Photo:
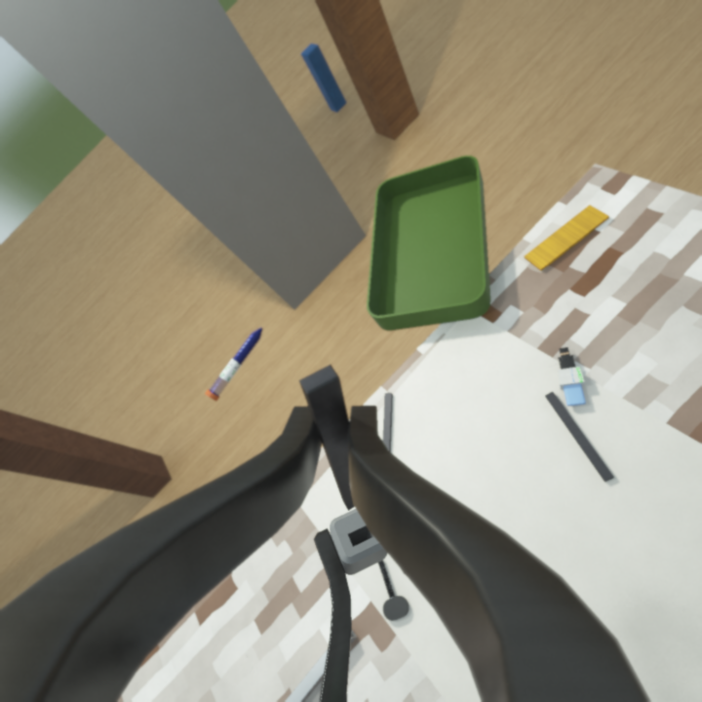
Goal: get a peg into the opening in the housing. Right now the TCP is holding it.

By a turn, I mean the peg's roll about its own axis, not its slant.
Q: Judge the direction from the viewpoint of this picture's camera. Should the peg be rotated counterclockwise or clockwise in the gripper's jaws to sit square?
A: Clockwise
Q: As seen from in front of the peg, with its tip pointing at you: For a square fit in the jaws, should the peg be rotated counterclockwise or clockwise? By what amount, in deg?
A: 31° counterclockwise
